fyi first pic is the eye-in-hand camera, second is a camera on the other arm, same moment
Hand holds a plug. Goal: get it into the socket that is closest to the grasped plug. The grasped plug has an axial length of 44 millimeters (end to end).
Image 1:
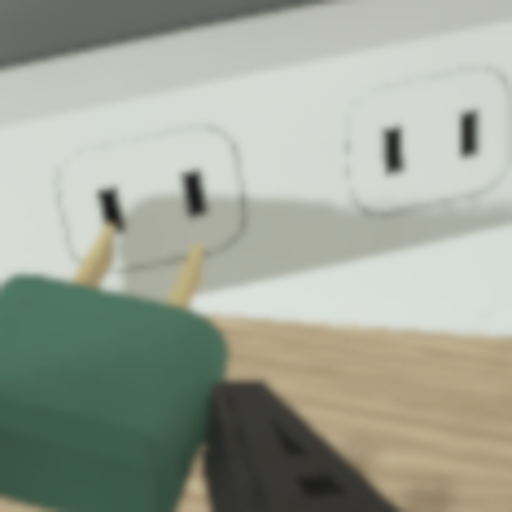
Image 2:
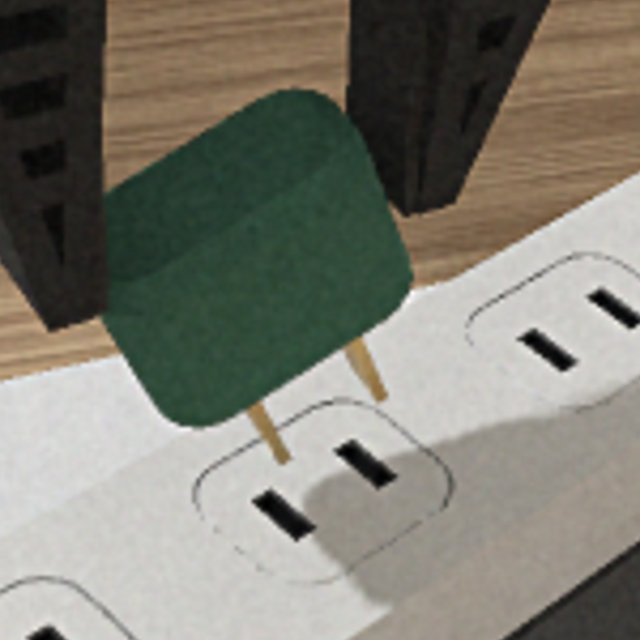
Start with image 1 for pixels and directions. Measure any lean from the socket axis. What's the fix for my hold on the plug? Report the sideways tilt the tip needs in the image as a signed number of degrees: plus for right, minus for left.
-22.7°
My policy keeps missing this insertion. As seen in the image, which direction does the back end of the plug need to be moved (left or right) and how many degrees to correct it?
Right, 22.7 degrees
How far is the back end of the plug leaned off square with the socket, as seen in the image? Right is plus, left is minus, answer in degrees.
-22.7°
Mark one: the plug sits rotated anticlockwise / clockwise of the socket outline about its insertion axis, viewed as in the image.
clockwise
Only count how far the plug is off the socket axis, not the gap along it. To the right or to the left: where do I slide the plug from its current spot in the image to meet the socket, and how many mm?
To the right, 1.6 mm
